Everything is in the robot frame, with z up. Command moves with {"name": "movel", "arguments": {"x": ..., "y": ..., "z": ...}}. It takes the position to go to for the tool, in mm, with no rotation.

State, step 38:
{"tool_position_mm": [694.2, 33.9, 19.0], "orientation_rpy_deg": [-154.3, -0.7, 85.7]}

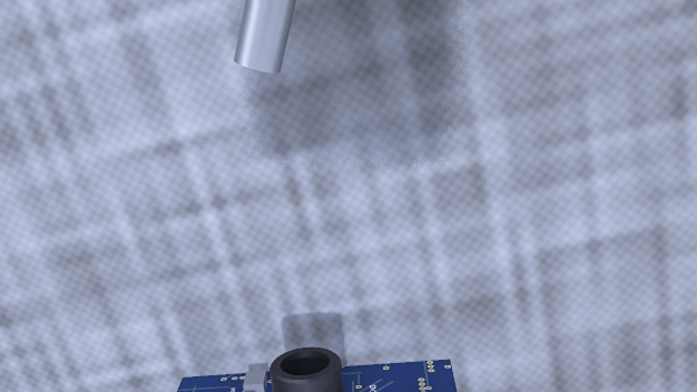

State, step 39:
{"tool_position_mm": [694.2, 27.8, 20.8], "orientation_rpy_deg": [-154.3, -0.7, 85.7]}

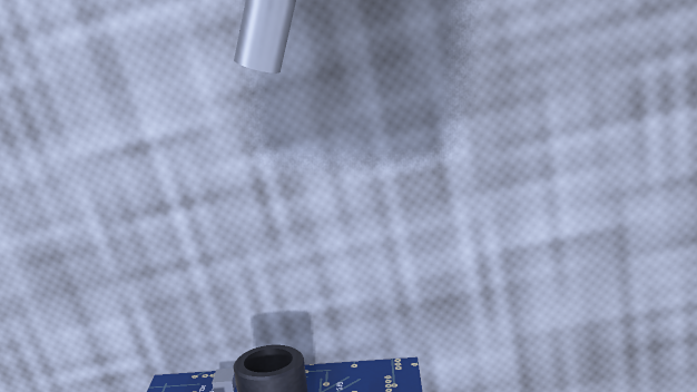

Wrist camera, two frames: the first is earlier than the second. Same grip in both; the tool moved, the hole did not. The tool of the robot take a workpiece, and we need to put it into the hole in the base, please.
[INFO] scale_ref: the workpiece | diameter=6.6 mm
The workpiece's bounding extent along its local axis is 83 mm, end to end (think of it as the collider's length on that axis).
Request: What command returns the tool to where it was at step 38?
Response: {"name": "movel", "arguments": {"x": 694.2, "y": 33.9, "z": 19.0}}
